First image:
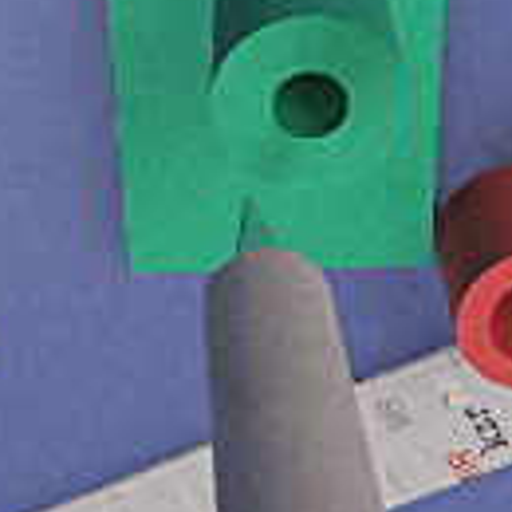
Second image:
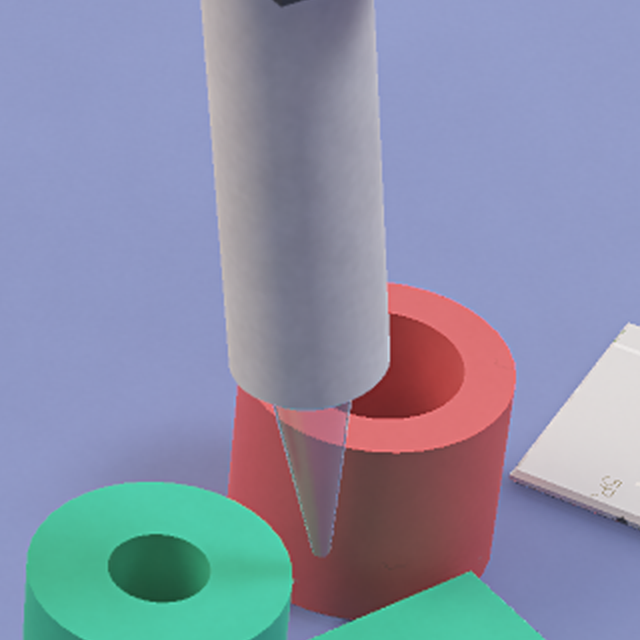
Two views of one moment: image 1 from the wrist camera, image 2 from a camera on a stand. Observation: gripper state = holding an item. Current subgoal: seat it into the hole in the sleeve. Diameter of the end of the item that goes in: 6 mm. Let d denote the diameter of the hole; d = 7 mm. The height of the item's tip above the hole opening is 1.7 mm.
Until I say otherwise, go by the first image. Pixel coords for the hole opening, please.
[310, 105]

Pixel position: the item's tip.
[249, 203]

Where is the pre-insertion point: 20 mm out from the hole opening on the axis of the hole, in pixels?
[323, 239]

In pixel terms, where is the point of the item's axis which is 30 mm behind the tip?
[282, 409]

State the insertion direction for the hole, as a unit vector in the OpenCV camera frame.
[-0.02, -0.46, 0.89]

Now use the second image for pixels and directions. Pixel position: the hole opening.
[159, 568]

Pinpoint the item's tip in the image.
[321, 551]

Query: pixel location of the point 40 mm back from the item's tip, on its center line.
[291, 65]

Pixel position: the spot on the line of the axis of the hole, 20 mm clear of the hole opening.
[177, 337]

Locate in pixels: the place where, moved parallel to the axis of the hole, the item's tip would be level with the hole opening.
[319, 570]

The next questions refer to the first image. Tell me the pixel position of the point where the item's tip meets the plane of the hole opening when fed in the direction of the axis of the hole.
[249, 192]

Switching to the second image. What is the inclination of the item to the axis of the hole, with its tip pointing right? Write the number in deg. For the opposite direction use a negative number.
7

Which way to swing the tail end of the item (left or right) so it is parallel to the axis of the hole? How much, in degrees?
right, 7 degrees

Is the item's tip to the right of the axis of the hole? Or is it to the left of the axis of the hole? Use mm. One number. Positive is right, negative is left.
10.8

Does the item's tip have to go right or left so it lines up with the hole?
left

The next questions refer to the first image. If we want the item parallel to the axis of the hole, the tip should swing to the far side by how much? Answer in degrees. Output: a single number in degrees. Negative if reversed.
-6

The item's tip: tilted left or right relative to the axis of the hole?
left

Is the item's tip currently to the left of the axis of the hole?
yes
